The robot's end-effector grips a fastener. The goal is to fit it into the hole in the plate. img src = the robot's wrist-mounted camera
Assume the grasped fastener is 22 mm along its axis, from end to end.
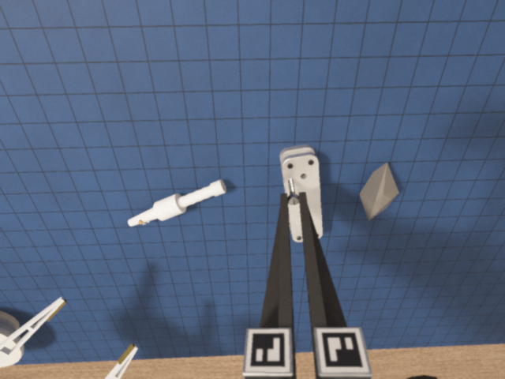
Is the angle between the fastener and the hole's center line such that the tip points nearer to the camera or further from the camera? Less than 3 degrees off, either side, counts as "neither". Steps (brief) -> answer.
If it were straight, the fastener would be seen about 33° from end-on
It's seen about 40° from end-on
Its tail end leans 40 - 33 = 7° further from the camera, so its tip points nearer to the camera
=> Nearer
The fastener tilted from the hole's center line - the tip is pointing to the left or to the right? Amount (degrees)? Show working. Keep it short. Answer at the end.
Tip at [290, 180]
20 mm back along its center line: [293, 199]
If it were straight, that would be at [294, 196]
The difference has a component of 1.8 px to the left
At about 1.5 px/mm, that's 1.8 / 1.5 = 1.2 mm
Its tail end leans asin(1.2 / 20) = 3° that way, so its tip points to the right
=> 3 degrees right
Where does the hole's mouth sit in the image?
[303, 176]
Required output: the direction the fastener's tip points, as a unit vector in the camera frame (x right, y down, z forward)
[-0.02, -0.66, 0.75]
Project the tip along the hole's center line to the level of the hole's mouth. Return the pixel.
[289, 179]
